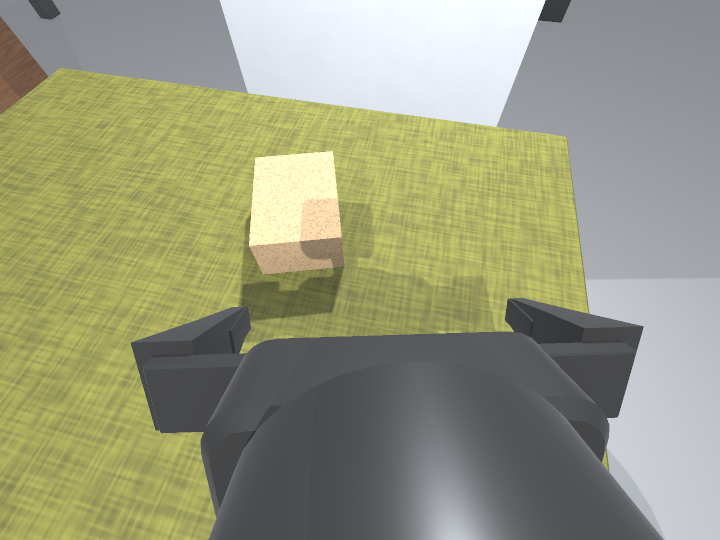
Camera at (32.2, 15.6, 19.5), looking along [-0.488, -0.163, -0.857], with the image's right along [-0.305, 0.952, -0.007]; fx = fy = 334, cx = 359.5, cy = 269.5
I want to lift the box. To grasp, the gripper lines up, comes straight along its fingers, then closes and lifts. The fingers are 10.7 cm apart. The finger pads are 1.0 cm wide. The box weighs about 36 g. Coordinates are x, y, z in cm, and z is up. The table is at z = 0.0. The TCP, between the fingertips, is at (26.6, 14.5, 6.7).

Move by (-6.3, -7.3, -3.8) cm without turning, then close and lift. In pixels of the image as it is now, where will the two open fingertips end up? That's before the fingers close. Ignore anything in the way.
(210, 221) and (377, 217)

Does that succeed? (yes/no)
yes
